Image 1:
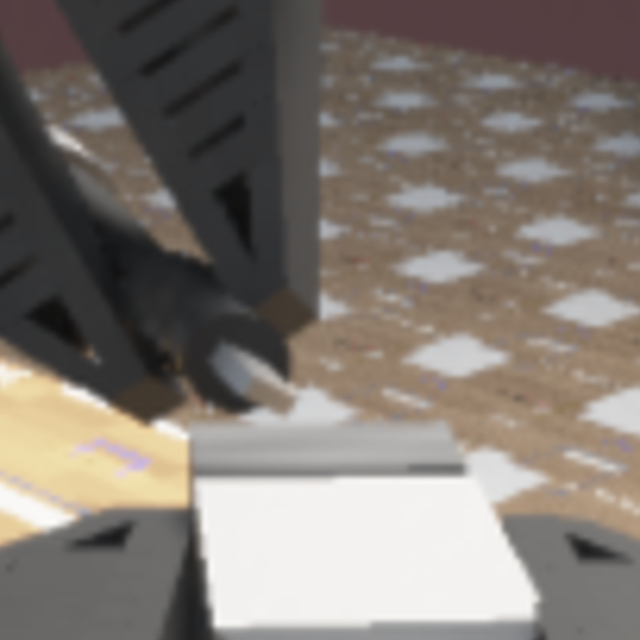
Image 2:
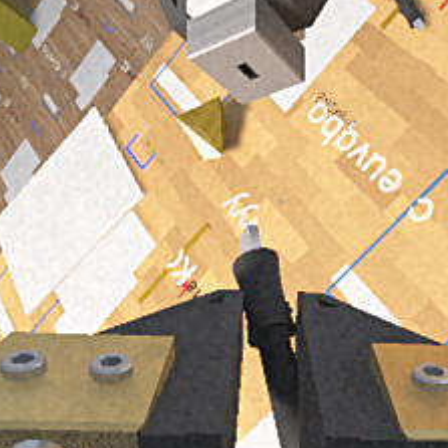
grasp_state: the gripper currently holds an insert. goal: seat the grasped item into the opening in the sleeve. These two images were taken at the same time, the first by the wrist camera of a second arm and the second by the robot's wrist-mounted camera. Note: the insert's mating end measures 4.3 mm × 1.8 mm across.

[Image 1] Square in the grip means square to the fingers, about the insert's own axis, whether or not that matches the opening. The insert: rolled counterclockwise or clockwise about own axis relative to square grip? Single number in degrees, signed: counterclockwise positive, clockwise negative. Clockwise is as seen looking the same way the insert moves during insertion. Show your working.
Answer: Across its tip, its midline runs from (264, 408) to (277, 386)
Square in the fingers, that would run from (261, 405) to (280, 389)
So it's rolled about 22° clockwise
=> -22

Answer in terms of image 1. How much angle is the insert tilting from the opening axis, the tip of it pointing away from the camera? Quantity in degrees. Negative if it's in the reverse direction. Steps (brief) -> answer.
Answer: Tip at (271, 397)
30 mm back along its center line: (135, 257)
If it were straight, that would be at (242, 289)
The difference has a component of 62.4 px toward the camera
At about 11.66 px/mm, that's 62.4 / 11.66 = 5.4 mm
Its rear end leans asin(5.4 / 30) = 10° that way, so its tip points away from the camera
=> 10

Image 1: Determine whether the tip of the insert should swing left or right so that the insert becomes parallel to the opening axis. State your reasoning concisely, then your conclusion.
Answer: Tip at (271, 397)
30 mm back along its center line: (135, 257)
If it were straight, that would be at (242, 289)
The difference has a component of 94.2 px left
At about 11.66 px/mm, that's 94.2 / 11.66 = 8.1 mm
Its rear end leans asin(8.1 / 30) = 16° that way, so its tip points right
=> Left

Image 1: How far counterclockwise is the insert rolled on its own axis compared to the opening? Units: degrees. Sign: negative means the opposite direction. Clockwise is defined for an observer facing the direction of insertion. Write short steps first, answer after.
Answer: Across its tip, its midline runs from (264, 408) to (277, 386)
Matched to the opening, that would run from (259, 398) to (282, 395)
So it's rolled about 58° clockwise
=> -58
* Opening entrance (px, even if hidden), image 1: (314, 560)
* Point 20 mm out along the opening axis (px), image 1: (283, 443)
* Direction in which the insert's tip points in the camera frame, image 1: [0.43, 0.52, -0.74]
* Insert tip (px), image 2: (247, 232)
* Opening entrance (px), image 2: (248, 71)
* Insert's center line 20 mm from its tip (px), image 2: (272, 336)
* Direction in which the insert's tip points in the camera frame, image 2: [-0.22, -0.89, 0.39]
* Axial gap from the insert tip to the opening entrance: 30.0 mm
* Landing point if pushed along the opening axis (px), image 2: (248, 71)
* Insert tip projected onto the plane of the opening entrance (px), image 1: (314, 561)

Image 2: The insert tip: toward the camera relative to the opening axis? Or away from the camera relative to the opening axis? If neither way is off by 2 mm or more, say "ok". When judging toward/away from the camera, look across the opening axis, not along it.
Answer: ok
